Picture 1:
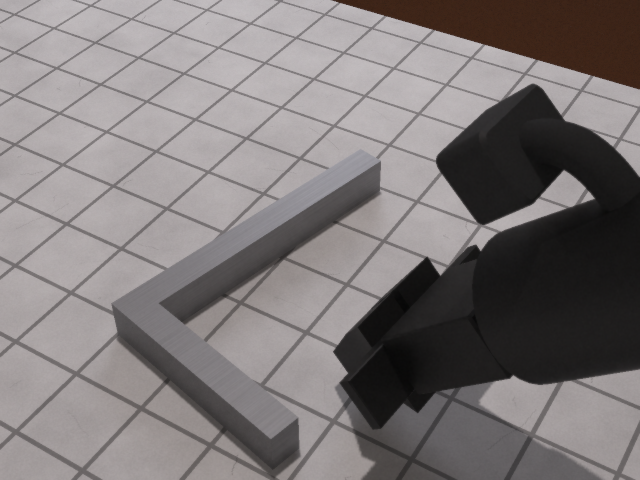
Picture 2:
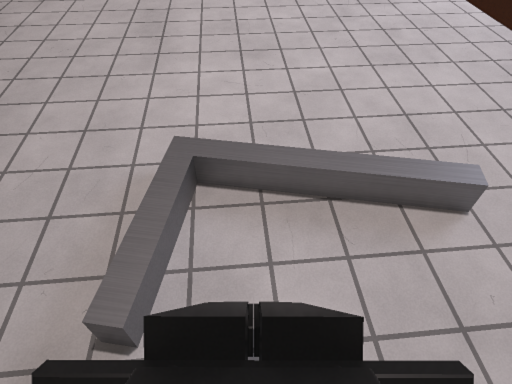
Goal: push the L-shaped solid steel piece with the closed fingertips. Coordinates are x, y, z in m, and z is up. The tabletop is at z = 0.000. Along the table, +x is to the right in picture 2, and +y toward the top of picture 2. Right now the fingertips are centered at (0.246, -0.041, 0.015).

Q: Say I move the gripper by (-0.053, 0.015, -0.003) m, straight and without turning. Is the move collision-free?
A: No.
